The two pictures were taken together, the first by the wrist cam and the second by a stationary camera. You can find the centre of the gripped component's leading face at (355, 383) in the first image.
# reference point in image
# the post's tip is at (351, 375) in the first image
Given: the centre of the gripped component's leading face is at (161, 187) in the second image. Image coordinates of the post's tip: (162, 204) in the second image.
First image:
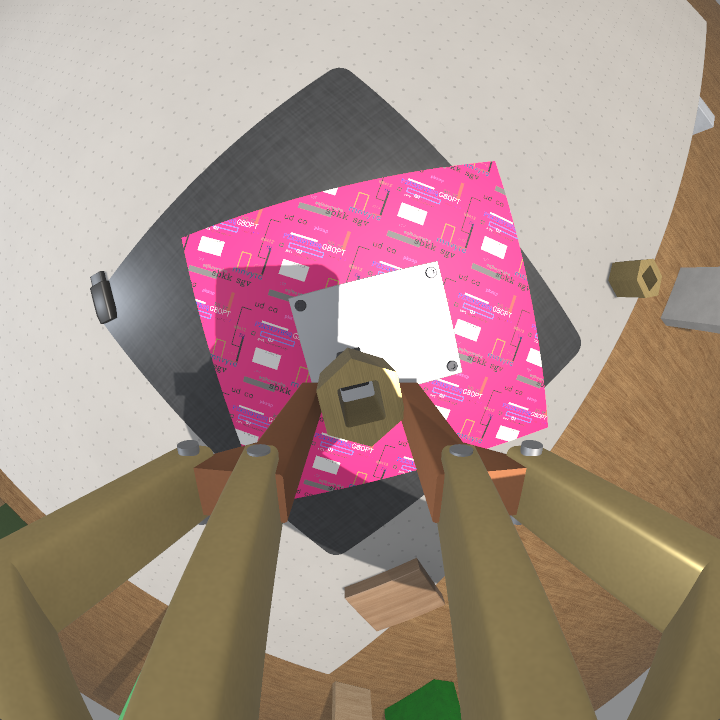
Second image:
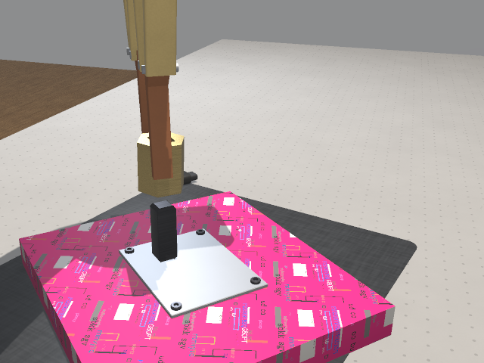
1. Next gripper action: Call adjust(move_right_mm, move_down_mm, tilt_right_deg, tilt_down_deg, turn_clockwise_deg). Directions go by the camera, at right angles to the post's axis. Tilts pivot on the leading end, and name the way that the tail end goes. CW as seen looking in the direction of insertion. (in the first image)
adjust(-1.3, -0.7, -2, 1, -2)
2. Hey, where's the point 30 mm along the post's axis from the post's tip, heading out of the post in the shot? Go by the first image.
(353, 393)
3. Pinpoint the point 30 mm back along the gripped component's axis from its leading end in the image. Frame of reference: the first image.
(361, 403)
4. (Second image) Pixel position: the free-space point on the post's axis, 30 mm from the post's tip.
(161, 158)
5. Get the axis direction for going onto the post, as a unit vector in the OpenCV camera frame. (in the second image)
[-0.02, 0.92, 0.38]
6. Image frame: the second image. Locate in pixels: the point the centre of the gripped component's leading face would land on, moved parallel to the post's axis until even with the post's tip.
(162, 205)
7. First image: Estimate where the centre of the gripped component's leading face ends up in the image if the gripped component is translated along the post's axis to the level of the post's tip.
(355, 376)
